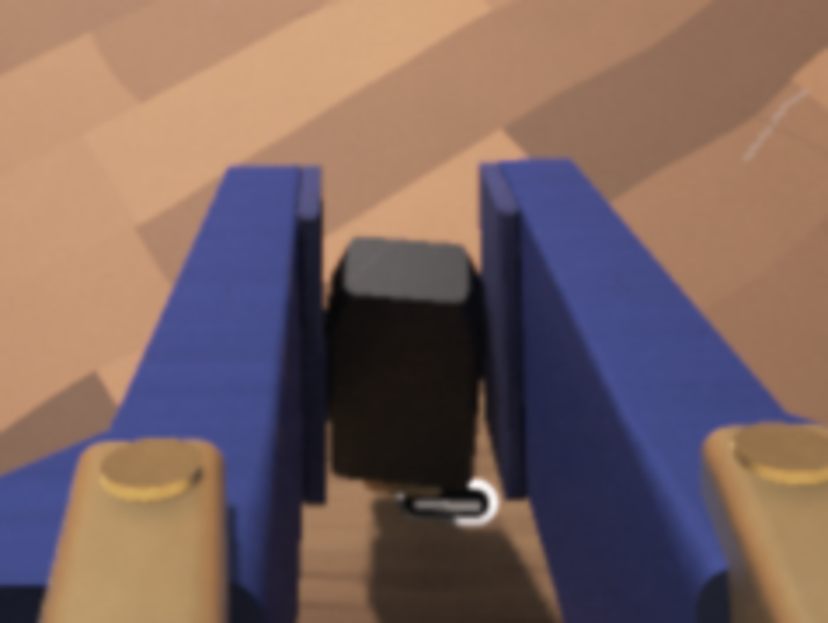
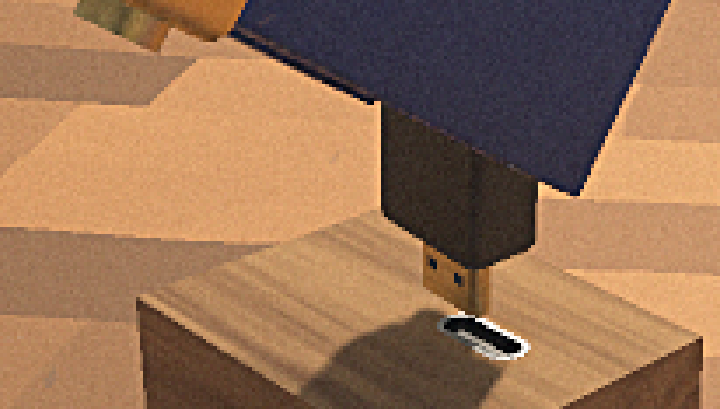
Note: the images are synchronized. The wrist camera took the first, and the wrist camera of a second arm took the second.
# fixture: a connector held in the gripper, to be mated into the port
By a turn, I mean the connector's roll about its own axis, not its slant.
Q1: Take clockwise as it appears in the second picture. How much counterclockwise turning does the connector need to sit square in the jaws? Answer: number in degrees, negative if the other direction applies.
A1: 7
